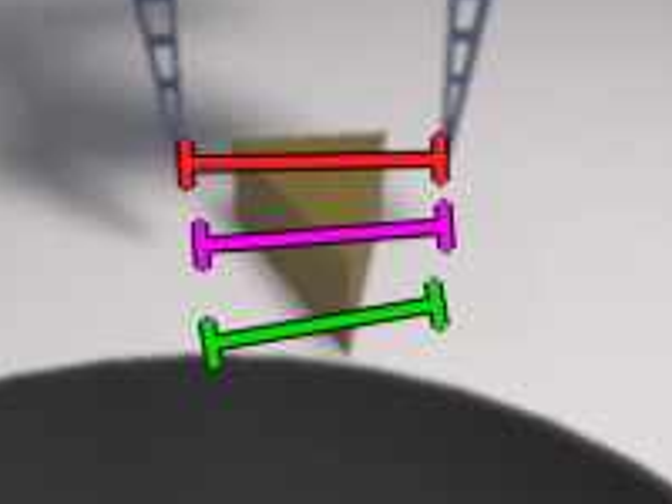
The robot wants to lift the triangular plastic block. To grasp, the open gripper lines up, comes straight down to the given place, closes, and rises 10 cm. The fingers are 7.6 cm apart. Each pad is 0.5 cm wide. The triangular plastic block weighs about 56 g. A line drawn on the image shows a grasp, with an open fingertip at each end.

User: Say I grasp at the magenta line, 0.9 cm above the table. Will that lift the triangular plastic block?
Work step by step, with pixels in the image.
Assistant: Open fingertips: [201, 245] and [445, 226]
Way in: clear.
The fingers overlap it by 2.1 cm from their tips.
Width at the pads: 3.3 cm
Once gripped, the pads press on it about 15° from head-on.
Weight: about 56 g
Center of mass: [320, 216], 0.2 cm horizontally from the middle of where it's gripped
The pads can hold that.
Answer: Yes
